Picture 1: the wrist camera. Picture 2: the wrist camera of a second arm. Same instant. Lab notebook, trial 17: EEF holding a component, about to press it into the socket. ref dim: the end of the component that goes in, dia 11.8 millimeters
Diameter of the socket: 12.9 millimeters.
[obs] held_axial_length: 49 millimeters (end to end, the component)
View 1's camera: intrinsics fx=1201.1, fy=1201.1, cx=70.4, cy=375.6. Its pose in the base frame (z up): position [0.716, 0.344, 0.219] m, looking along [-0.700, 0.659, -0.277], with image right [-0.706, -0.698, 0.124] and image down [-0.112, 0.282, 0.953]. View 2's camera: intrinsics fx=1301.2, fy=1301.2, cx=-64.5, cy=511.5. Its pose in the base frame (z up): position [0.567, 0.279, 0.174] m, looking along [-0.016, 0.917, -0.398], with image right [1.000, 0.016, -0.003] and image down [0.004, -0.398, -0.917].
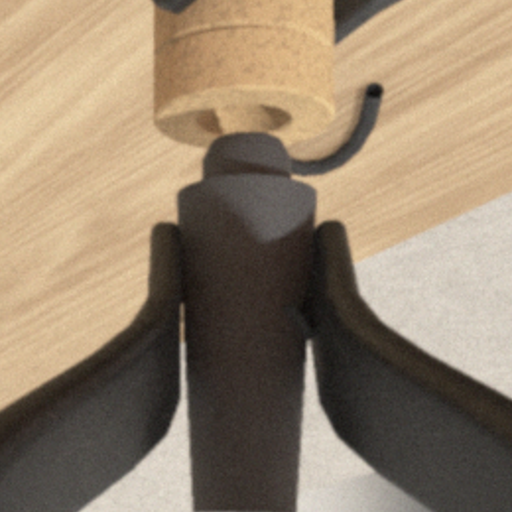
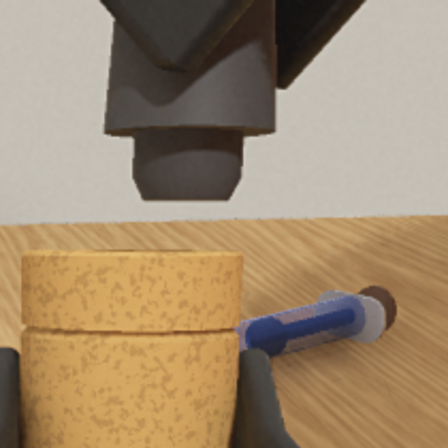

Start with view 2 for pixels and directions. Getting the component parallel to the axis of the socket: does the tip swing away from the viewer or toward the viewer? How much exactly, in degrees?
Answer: 1° away
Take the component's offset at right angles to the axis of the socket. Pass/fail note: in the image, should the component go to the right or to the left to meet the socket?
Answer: To the left
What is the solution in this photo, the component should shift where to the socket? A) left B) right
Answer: A
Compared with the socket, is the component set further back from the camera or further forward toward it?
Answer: Further forward
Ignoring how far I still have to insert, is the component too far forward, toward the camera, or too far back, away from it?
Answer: It's too far forward.
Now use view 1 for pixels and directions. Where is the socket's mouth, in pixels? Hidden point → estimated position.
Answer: (243, 122)
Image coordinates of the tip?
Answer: (246, 143)
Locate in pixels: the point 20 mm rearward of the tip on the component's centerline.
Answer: (245, 291)
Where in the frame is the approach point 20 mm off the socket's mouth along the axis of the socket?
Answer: (243, 263)
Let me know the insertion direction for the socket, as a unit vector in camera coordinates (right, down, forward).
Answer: [0.02, -0.99, 0.14]
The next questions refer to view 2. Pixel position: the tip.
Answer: (185, 200)
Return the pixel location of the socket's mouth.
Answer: (131, 250)
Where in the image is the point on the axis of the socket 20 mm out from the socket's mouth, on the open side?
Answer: (137, 65)
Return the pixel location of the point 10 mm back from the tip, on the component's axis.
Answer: (189, 105)
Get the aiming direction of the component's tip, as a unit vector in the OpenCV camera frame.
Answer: [-0.01, 0.98, 0.20]
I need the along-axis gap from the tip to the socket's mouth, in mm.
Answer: 5.4
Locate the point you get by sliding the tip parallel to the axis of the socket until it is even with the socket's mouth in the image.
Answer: (183, 251)
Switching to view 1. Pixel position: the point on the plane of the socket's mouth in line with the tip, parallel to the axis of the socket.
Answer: (246, 104)
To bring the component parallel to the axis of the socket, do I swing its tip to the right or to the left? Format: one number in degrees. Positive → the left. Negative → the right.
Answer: 1
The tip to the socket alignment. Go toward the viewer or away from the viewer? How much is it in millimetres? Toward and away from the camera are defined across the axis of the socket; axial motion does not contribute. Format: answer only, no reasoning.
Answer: 6.8 mm away
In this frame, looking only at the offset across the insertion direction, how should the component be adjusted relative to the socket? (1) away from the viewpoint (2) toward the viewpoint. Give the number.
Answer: 1
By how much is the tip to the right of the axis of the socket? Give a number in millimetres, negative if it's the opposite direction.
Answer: 0.4
